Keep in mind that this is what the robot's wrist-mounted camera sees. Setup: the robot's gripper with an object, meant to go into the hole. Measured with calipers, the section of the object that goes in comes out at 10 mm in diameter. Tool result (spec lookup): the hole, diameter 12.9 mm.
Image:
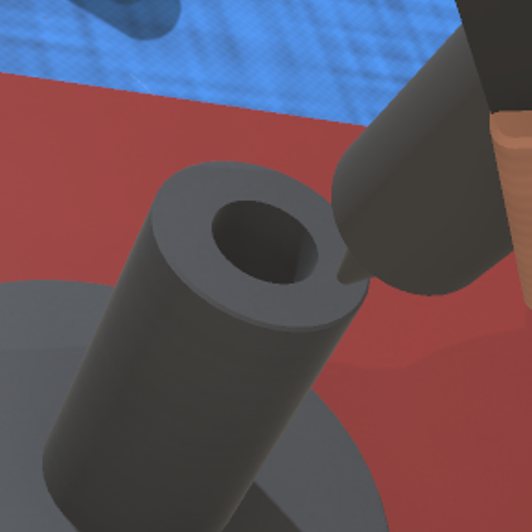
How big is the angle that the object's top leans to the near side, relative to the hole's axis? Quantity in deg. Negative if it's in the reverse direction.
19.7
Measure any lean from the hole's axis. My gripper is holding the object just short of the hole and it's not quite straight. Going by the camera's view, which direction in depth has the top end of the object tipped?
Toward the camera
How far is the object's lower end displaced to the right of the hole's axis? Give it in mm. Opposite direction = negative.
9
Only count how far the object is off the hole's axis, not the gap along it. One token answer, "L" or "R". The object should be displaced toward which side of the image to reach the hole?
L
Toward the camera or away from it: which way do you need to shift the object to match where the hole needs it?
Away
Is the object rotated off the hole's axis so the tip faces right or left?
Left
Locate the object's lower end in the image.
x=345, y=276
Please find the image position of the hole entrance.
x=265, y=241
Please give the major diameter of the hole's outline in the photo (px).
114
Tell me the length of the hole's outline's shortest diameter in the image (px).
73
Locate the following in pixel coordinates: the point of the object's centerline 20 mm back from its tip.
x=422, y=205
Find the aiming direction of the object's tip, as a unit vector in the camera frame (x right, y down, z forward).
[-0.53, 0.27, 0.80]
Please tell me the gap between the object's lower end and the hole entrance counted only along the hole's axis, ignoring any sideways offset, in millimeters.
11
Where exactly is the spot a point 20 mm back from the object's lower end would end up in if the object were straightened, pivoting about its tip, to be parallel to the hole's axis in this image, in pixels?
x=422, y=145
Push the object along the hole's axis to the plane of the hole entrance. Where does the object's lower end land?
x=306, y=341
